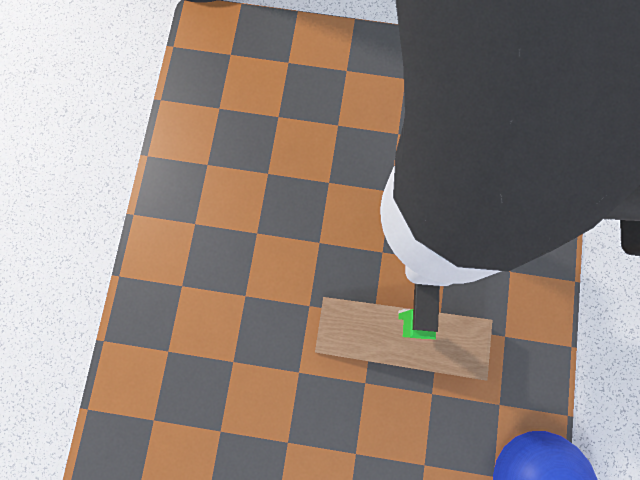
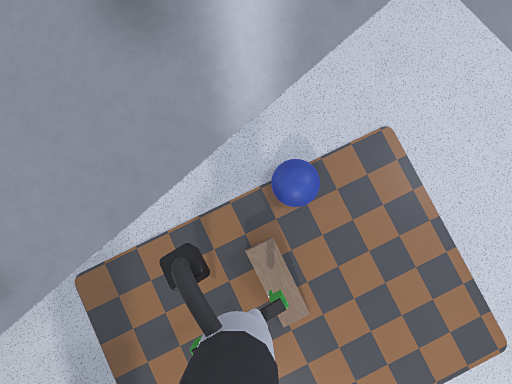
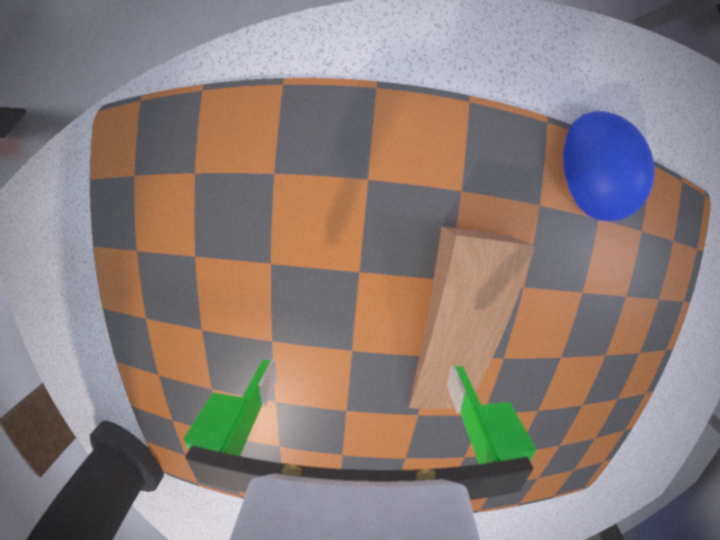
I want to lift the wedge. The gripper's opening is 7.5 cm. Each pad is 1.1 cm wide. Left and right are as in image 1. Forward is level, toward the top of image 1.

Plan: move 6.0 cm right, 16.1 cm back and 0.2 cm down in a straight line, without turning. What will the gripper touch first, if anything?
Nothing
